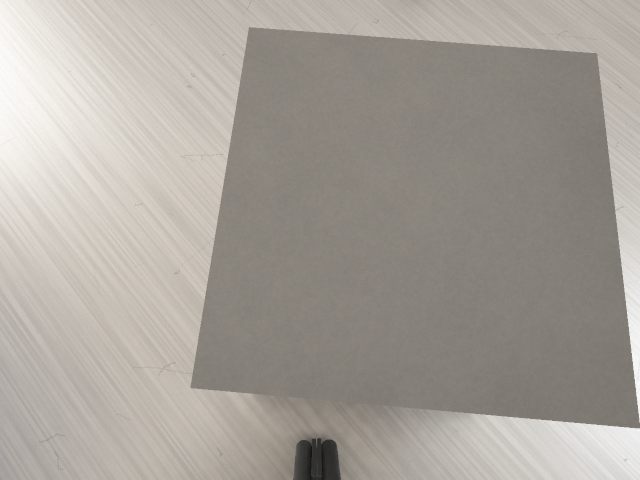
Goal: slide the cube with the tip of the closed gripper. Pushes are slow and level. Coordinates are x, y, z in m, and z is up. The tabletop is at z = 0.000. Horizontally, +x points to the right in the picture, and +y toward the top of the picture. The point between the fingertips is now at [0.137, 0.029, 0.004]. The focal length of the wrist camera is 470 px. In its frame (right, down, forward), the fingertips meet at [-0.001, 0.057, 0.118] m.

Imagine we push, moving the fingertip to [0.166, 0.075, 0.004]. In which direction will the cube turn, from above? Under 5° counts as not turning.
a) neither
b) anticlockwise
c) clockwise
b

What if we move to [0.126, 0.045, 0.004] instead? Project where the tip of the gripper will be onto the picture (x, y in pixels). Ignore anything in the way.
[275, 396]

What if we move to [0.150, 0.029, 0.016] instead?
[377, 475]
